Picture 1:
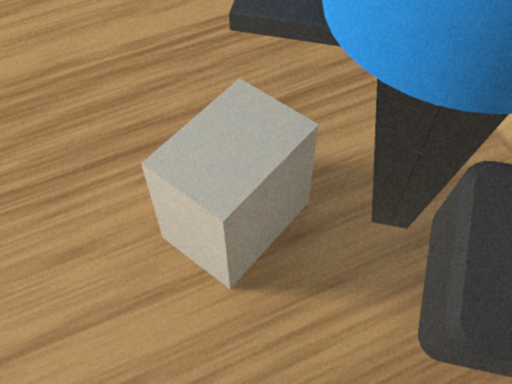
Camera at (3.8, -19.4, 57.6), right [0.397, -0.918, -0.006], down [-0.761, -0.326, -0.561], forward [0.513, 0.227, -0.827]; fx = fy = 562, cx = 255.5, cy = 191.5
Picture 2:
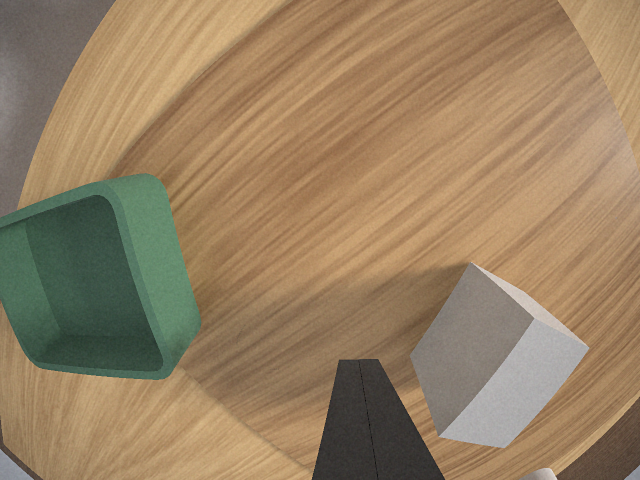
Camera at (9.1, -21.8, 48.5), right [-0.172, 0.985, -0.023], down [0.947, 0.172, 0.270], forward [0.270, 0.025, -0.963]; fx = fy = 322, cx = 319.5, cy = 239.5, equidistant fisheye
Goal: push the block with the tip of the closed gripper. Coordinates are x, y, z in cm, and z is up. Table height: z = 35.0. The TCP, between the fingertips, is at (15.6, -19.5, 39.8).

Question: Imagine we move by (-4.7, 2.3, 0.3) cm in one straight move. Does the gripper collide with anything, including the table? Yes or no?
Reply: No
